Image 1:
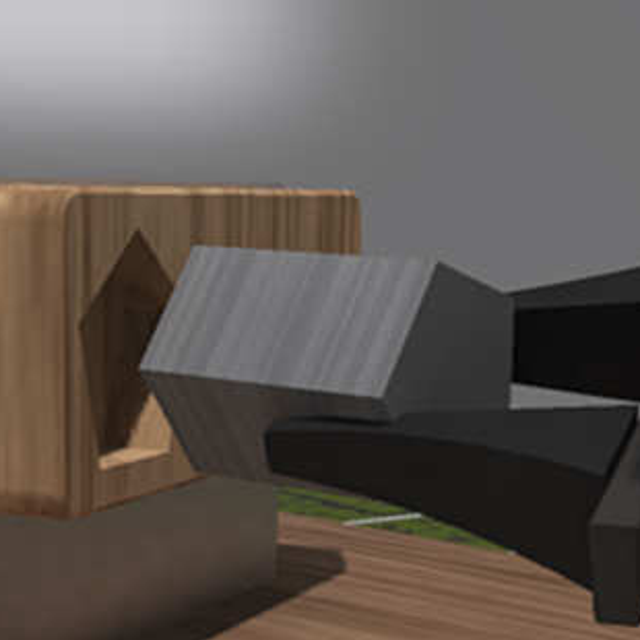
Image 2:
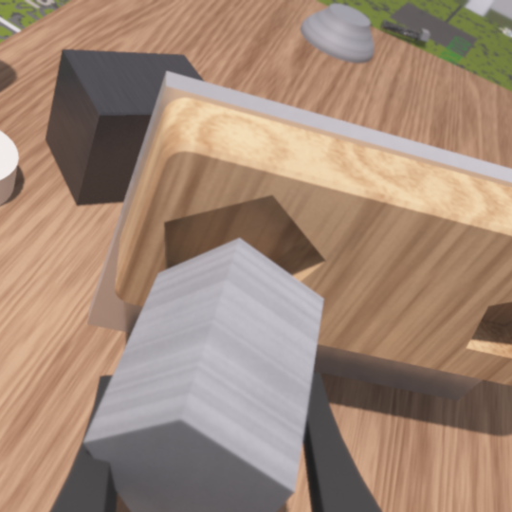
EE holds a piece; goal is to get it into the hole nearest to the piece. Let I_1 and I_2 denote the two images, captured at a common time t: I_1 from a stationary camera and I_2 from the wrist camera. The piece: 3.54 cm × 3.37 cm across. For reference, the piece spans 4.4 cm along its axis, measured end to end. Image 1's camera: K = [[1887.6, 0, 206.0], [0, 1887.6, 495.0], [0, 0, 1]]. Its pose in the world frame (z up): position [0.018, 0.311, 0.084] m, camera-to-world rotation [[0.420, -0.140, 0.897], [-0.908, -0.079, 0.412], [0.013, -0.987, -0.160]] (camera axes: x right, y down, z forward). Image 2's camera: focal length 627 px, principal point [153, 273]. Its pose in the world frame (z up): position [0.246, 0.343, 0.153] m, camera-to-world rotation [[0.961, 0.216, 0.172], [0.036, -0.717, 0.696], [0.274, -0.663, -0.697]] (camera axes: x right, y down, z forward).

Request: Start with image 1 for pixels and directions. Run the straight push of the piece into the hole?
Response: No. Tilt the piece's back end 3° up in the image and 15° away from the camera, pivoting on its leading end. Turn it 20° clockwise, as seen from its back end. Then slide it straight in.
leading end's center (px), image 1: [218, 356]
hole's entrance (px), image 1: [136, 357]
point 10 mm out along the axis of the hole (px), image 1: [192, 360]
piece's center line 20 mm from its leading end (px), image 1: [320, 367]
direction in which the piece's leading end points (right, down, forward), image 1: [-0.77, -0.13, 0.63]
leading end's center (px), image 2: [237, 305]
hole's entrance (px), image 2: [236, 260]
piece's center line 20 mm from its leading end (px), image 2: [217, 375]
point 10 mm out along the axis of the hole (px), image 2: [239, 292]
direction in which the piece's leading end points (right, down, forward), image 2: [0.29, -0.65, 0.70]
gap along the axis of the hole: 1.49 cm
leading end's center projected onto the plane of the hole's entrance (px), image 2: [233, 257]
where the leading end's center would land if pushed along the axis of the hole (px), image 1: [133, 351]
